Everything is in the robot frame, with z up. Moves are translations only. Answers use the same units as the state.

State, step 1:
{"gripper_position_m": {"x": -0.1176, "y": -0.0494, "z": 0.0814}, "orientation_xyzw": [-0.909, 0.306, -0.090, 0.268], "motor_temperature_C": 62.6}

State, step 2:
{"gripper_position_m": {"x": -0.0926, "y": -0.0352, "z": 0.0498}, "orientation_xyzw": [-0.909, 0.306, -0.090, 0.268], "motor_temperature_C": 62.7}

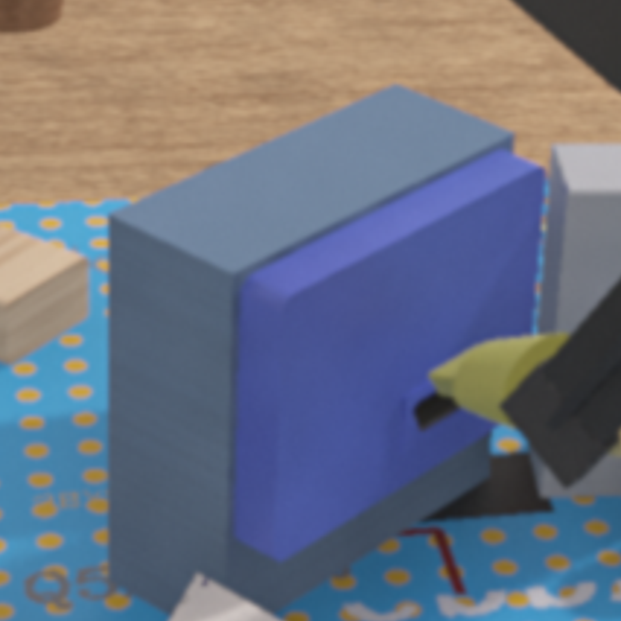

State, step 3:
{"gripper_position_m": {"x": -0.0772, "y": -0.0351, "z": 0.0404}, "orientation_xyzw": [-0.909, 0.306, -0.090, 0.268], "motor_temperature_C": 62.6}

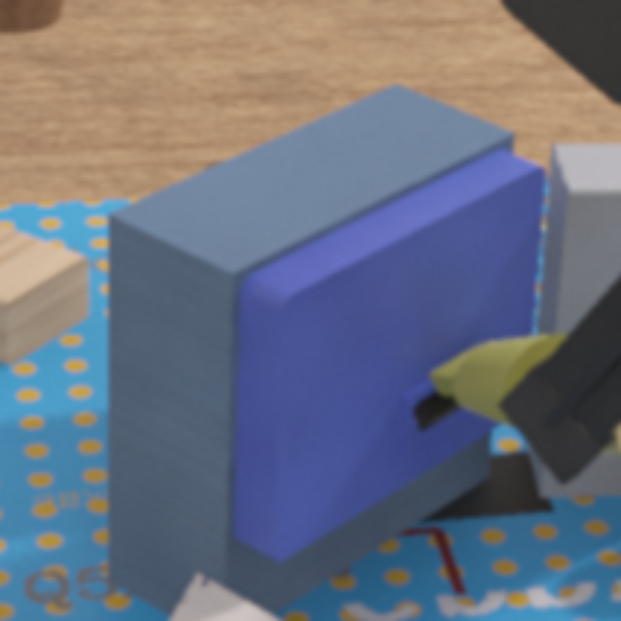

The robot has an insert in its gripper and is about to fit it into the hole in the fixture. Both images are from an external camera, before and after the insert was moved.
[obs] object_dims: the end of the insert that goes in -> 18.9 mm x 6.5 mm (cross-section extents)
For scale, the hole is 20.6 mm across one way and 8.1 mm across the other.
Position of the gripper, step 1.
{"x": -0.1176, "y": -0.0494, "z": 0.0814}

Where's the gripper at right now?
{"x": -0.0772, "y": -0.0351, "z": 0.0404}
